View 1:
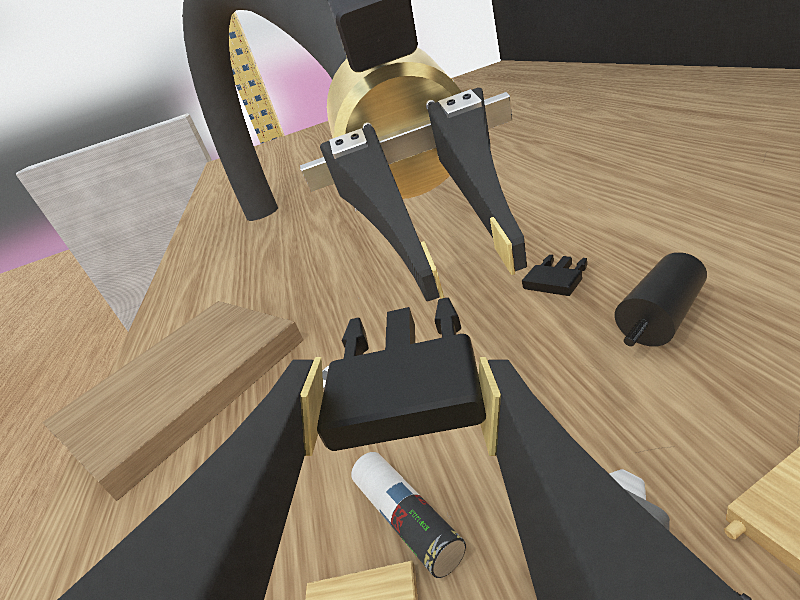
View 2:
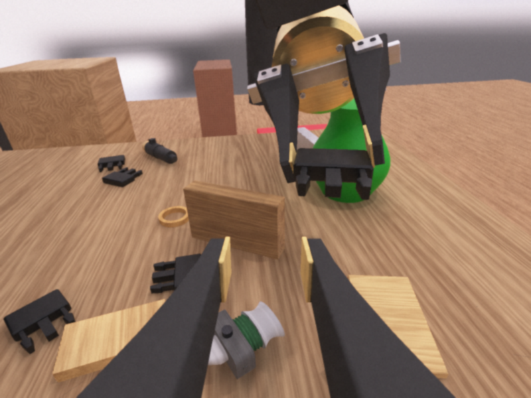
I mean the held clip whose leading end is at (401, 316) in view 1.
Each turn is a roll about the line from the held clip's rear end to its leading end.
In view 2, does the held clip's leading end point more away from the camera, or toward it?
toward
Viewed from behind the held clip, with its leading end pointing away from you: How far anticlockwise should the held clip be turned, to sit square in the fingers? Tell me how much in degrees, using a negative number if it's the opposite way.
-16
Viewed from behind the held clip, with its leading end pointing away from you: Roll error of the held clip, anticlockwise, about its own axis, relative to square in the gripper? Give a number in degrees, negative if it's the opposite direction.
16
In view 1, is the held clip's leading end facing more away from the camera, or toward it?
away
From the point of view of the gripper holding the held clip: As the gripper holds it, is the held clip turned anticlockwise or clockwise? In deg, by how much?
16° anticlockwise
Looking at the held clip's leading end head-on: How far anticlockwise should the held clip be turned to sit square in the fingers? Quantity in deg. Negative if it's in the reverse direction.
16
